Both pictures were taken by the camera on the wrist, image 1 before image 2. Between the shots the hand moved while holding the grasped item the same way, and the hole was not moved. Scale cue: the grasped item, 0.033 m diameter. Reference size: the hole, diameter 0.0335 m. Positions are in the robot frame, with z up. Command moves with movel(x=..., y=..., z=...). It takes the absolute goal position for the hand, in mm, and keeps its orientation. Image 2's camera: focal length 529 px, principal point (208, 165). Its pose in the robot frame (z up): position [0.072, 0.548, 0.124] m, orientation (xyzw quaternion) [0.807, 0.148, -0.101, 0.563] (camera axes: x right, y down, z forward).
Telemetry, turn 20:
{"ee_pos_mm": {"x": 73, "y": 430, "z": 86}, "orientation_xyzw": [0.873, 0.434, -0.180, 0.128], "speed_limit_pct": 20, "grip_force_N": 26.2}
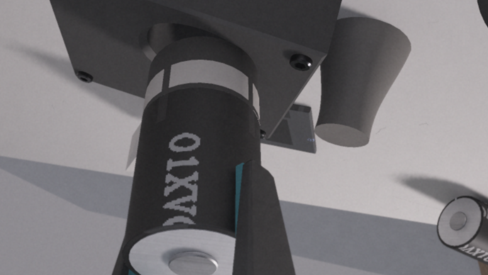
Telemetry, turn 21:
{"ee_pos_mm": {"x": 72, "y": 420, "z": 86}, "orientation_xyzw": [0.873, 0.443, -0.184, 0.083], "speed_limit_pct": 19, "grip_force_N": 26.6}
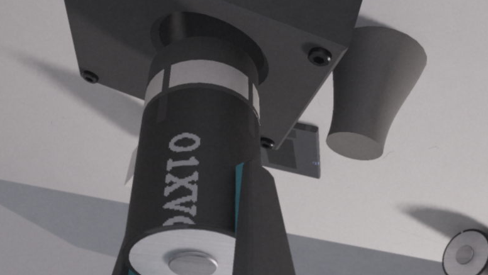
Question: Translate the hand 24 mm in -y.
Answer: movel(x=72, y=396, z=86)
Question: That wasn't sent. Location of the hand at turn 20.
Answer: {"x": 73, "y": 430, "z": 86}
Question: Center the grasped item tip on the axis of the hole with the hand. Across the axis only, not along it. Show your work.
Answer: Now at {"x": 72, "y": 420, "z": 86}
Move by {"x": -1, "y": 4, "z": 0}
x: 72 - 1 = 71
y: 420 + 4 = 424
z: 86 + 0 = 86
Answer: movel(x=71, y=424, z=86)
